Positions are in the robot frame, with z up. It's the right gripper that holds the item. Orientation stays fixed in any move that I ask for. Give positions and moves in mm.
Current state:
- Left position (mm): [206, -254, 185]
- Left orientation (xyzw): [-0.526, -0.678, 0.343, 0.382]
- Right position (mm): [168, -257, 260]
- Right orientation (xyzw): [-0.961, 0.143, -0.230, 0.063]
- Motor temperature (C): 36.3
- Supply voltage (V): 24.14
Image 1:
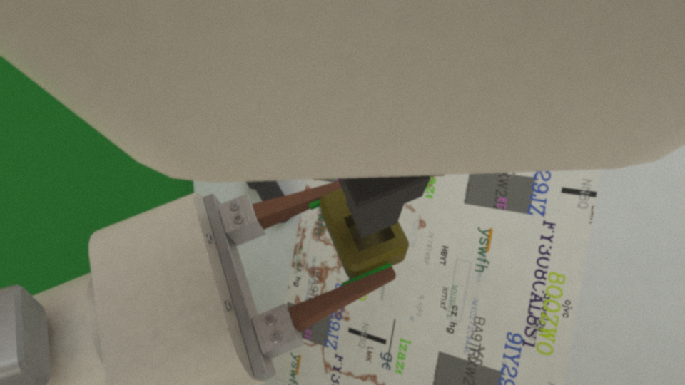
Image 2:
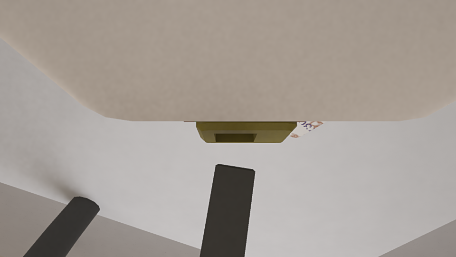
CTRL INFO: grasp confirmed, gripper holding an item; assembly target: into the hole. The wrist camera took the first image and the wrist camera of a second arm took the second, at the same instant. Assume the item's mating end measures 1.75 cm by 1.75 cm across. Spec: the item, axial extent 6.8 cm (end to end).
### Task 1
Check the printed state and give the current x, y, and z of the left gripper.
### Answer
[206, -254, 185]
